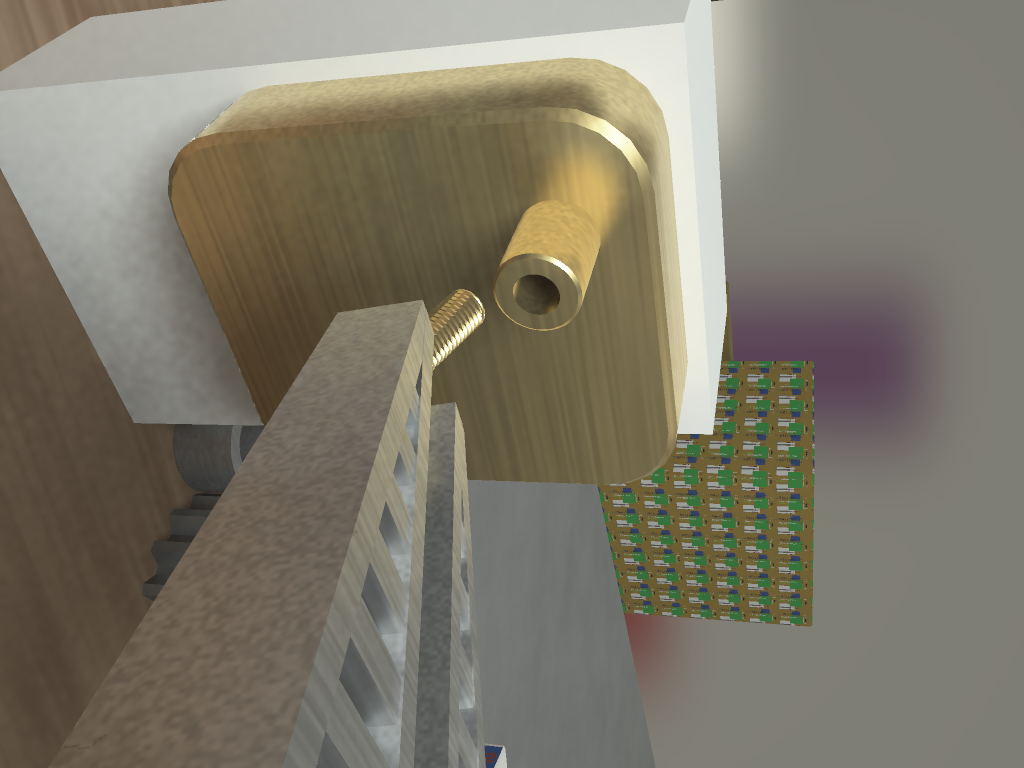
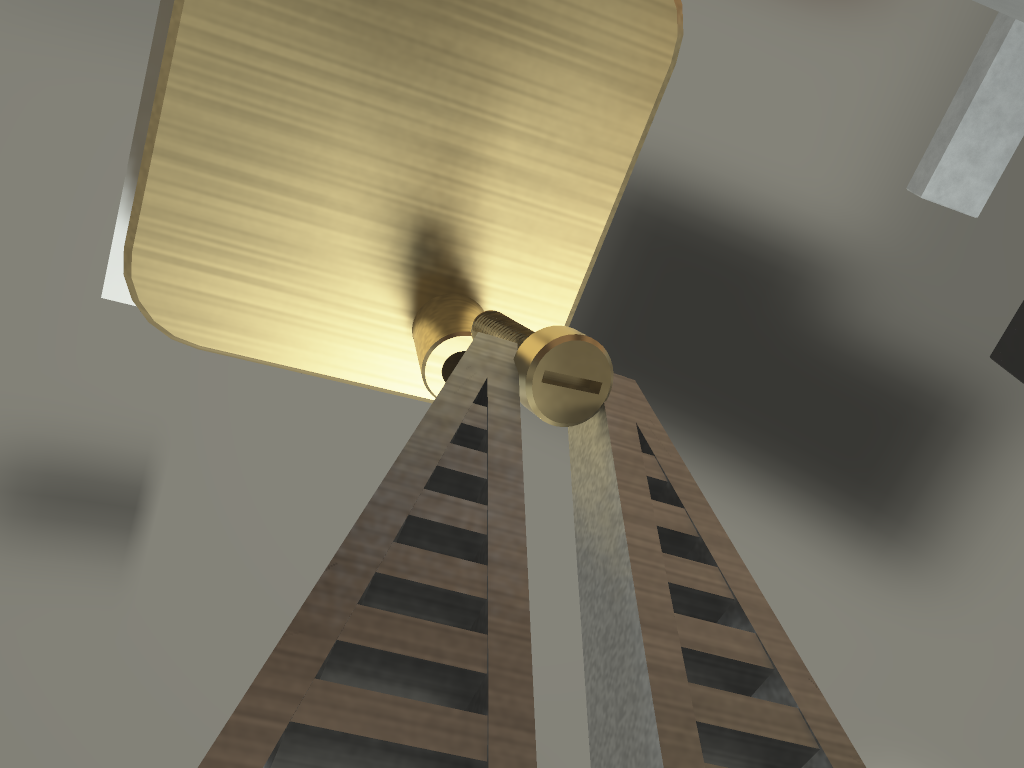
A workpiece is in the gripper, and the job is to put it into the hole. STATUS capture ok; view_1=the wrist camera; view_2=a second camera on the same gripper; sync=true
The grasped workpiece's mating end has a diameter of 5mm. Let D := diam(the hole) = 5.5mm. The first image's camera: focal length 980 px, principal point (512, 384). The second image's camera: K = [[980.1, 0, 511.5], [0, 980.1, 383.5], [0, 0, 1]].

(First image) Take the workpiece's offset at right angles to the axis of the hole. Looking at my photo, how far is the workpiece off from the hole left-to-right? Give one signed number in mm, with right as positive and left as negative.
-7 mm
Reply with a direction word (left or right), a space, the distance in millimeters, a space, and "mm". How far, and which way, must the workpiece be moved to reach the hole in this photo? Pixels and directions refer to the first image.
right 7 mm
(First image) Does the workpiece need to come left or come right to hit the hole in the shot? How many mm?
Right, 7 mm
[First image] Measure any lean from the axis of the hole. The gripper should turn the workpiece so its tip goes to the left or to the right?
So the tip goes to the left.
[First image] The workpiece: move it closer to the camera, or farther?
Closer
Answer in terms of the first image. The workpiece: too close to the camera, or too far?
Too far
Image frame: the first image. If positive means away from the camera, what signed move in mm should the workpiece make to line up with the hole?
-3 mm
